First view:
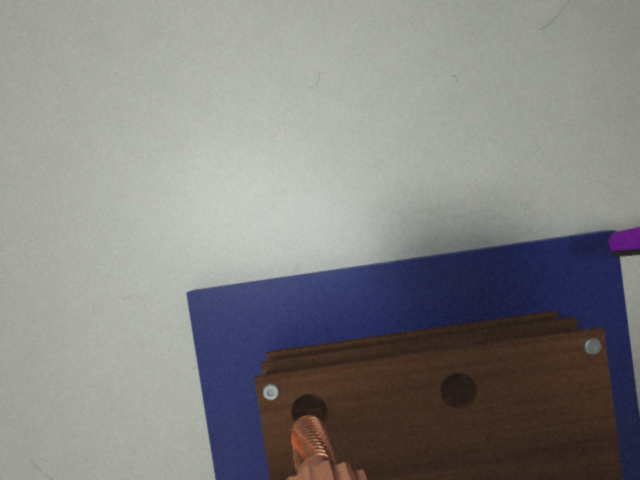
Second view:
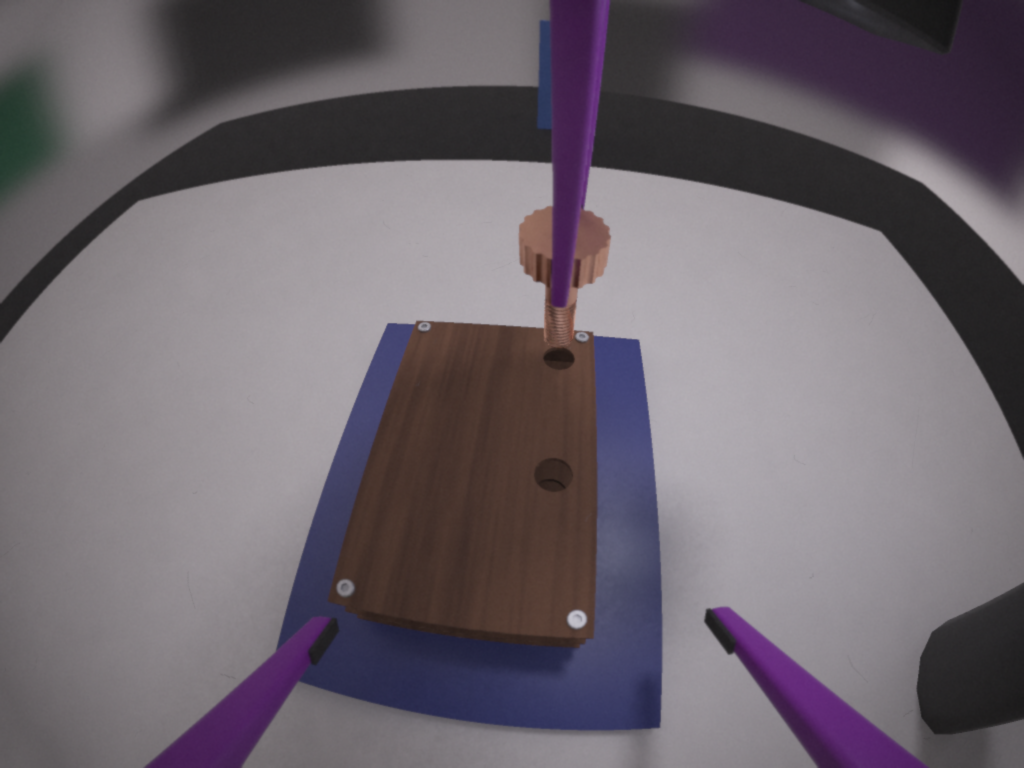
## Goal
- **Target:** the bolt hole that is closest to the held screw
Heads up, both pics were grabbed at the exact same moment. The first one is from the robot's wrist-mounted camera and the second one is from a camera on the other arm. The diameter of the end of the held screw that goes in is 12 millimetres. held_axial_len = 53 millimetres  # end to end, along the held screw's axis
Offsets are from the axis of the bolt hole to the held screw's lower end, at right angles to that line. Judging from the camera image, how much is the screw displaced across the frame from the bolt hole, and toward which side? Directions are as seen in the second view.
1 mm toward the left

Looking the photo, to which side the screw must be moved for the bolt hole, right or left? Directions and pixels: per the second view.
Right

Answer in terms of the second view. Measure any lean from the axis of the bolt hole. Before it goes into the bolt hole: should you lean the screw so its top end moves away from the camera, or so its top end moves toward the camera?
away
